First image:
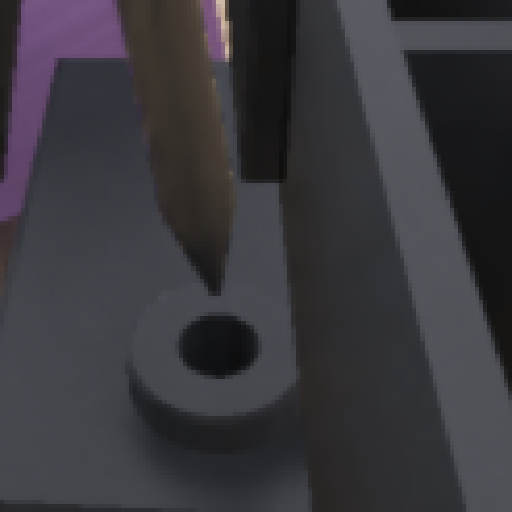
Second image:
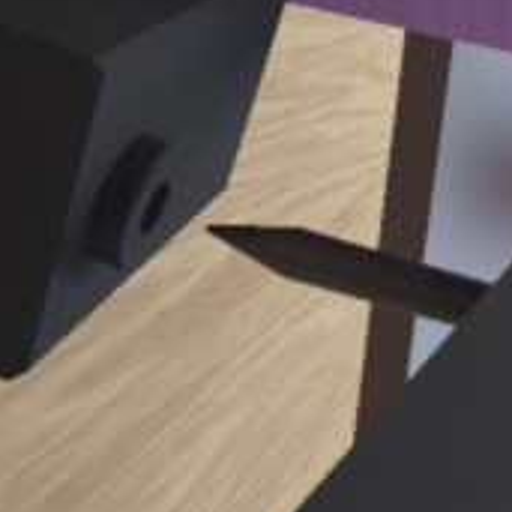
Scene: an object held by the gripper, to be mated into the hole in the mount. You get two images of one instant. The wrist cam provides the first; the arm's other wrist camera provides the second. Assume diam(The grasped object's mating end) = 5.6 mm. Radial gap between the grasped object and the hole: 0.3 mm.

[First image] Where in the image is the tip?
[215, 292]
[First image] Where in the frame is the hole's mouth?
[218, 345]
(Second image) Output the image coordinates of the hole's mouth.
[154, 208]
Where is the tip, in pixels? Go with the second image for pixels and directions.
[207, 227]
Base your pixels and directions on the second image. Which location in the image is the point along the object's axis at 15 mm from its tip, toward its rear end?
[355, 270]
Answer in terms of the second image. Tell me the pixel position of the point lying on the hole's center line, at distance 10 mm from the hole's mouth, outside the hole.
[253, 247]
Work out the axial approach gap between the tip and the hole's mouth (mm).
5
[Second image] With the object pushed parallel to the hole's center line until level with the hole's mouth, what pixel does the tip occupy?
[155, 207]
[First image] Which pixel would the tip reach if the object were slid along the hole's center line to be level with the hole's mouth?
[217, 343]
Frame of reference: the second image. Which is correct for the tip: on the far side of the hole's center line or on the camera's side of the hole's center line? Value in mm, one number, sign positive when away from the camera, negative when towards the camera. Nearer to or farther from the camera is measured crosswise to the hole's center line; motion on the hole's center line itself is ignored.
0
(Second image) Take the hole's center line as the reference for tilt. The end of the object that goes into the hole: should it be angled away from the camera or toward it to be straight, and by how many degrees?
Toward the camera, 3°
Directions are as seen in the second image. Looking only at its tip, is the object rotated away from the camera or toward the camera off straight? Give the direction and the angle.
Away from the camera, 3°
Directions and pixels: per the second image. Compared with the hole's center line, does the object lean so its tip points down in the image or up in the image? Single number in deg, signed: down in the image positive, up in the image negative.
+6
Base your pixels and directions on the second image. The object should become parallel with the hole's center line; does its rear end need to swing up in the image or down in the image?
down
